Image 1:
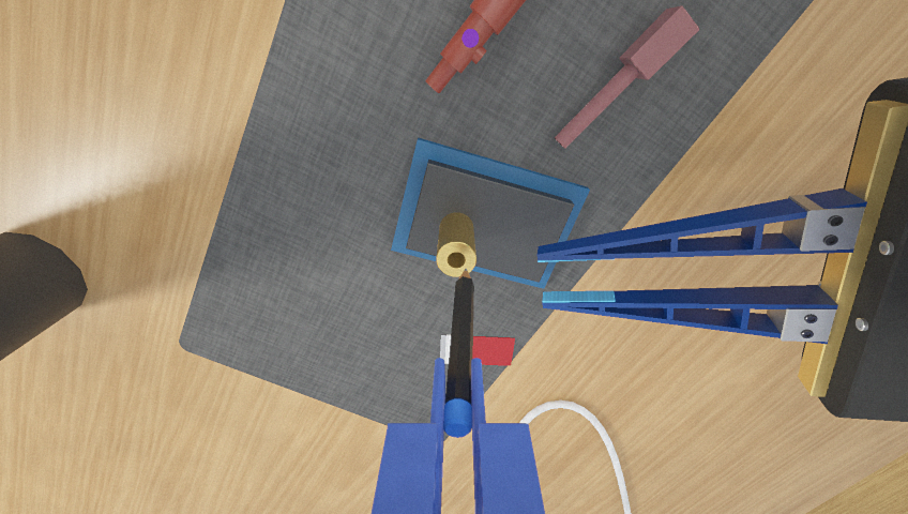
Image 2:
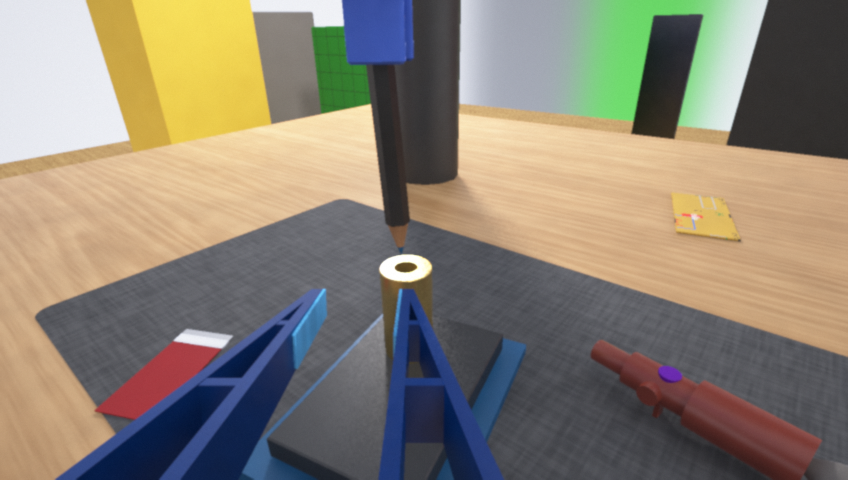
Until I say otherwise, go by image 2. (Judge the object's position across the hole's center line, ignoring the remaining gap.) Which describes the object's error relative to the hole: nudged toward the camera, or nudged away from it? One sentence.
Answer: It's nudged toward the camera.
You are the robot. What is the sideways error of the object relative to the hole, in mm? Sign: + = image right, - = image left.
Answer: -1.5 mm
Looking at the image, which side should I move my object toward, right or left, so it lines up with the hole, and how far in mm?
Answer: Right, 1.5 mm
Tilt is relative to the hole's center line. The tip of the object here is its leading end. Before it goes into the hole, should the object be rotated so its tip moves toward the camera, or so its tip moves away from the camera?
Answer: It should be rotated so its tip moves away from the camera.
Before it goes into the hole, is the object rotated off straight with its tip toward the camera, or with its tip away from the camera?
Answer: It's rotated with its tip toward the camera.
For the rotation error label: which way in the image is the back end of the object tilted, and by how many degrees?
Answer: Left, 3°
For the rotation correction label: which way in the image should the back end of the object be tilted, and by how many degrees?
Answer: Right, 3°
